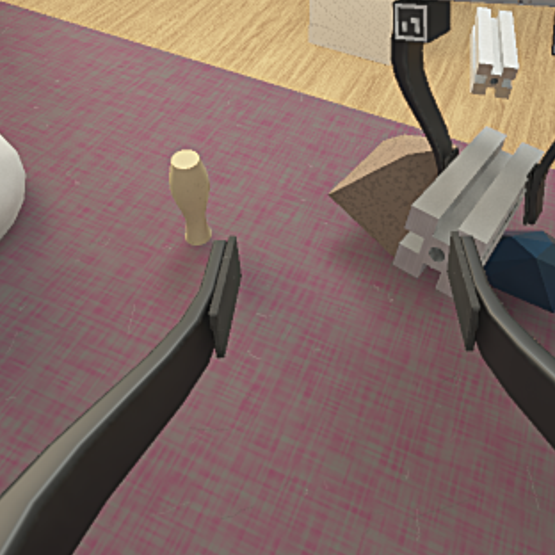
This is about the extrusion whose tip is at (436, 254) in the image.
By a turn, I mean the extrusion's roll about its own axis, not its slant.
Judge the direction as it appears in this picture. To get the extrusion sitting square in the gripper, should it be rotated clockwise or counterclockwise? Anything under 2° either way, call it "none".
Counterclockwise
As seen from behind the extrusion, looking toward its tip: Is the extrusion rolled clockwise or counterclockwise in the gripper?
Counterclockwise
